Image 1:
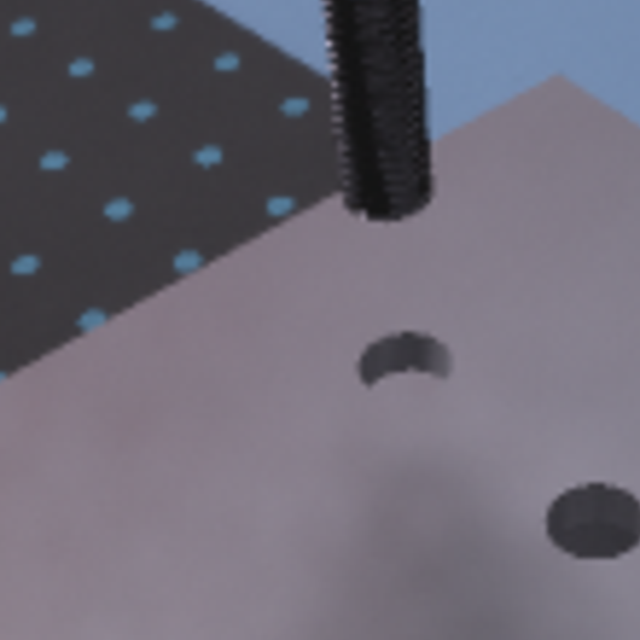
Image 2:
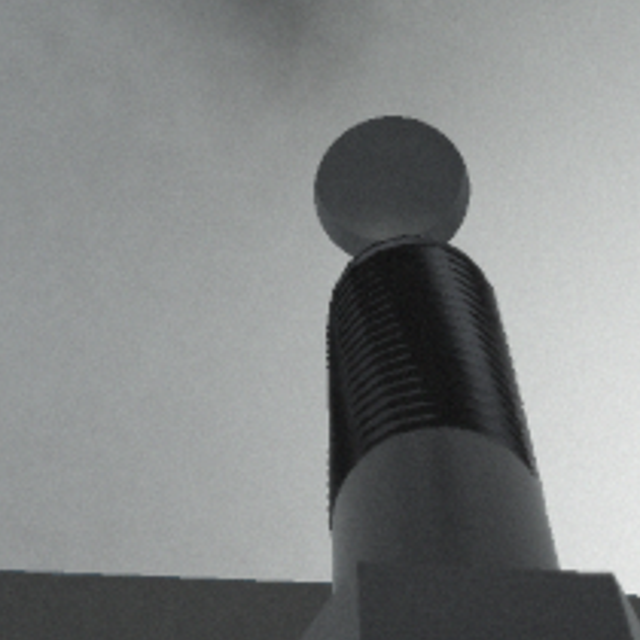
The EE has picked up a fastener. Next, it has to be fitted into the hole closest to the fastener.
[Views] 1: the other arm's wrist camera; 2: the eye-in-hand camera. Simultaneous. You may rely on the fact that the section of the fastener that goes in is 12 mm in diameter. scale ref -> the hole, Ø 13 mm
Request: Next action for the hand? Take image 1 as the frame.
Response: It's lined up and straight, so slide it straight in.
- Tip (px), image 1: (387, 195)
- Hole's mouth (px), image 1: (405, 364)
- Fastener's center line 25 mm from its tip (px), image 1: (373, 33)
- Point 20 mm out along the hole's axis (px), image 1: (394, 254)
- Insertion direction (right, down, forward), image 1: [0.01, 0.72, 0.69]
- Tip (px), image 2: (412, 314)
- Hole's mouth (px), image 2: (391, 192)
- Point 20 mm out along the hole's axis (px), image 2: (402, 268)
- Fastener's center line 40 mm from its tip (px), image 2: (445, 574)
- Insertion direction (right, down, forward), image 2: [-0.01, -0.35, 0.94]
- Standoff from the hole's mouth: 30 mm
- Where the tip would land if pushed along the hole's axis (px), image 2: (394, 193)
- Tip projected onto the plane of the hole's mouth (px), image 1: (403, 365)
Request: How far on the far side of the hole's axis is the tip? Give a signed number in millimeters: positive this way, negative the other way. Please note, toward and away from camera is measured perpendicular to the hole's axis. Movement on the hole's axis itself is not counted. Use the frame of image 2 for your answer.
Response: 0
